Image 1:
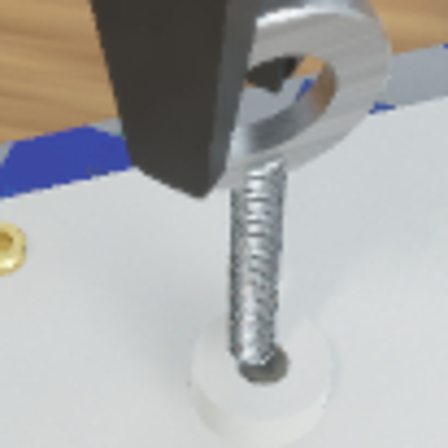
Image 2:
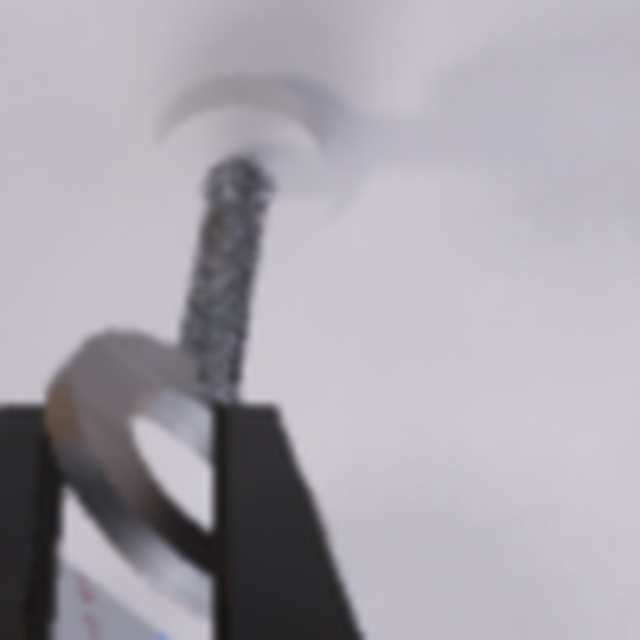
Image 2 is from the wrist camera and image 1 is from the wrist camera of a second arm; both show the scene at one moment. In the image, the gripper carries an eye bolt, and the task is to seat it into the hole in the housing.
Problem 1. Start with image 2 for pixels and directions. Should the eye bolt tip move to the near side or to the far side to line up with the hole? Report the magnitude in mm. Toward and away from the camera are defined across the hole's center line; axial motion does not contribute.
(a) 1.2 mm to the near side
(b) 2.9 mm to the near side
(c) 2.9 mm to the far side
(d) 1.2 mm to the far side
d

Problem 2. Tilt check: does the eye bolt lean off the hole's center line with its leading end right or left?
Right

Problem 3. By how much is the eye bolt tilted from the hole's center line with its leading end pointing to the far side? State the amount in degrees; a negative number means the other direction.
1
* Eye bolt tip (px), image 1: [251, 345]
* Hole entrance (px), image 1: [262, 361]
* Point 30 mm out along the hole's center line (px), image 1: [296, 112]
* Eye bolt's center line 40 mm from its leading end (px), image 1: [265, 21]
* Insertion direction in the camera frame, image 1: [0.02, 0.43, 0.90]
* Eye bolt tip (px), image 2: [239, 182]
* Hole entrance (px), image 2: [239, 188]
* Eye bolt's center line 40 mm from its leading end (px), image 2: [175, 558]
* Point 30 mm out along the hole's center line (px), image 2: [245, 457]
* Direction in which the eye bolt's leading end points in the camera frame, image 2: [0.09, -0.47, 0.88]
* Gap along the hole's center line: 1.4 mm
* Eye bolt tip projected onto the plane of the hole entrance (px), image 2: [239, 171]
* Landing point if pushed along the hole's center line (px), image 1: [250, 355]
